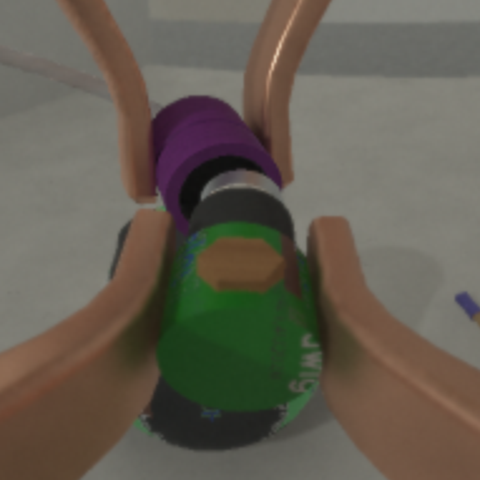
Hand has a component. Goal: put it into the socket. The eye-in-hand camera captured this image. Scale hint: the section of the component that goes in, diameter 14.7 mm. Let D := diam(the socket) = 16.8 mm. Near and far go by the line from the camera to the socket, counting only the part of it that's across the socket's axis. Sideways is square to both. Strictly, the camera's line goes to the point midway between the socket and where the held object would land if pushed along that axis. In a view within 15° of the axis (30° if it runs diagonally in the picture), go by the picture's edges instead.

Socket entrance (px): (225, 195)
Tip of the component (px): (242, 203)
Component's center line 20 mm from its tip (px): (240, 270)
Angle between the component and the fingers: 0°
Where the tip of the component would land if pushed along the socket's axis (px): (230, 184)
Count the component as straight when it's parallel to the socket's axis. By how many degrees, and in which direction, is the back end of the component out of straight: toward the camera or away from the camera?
9°, toward the camera
